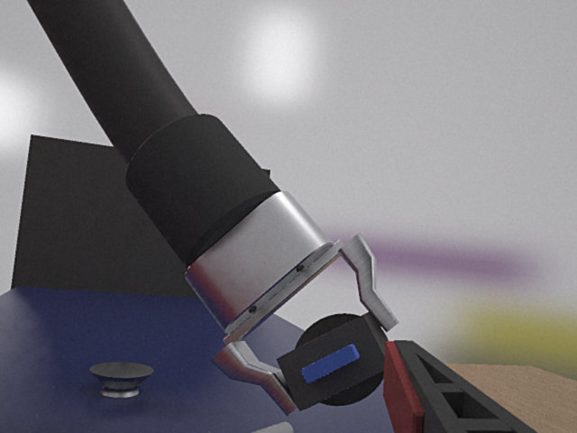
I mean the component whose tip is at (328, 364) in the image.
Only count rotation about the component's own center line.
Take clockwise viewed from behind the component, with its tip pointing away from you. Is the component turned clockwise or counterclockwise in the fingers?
counterclockwise

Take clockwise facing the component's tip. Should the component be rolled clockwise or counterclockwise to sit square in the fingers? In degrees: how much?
13° counterclockwise

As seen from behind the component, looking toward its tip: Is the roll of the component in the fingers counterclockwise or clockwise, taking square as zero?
counterclockwise

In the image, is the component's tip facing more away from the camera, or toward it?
toward

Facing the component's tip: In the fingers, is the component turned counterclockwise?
no
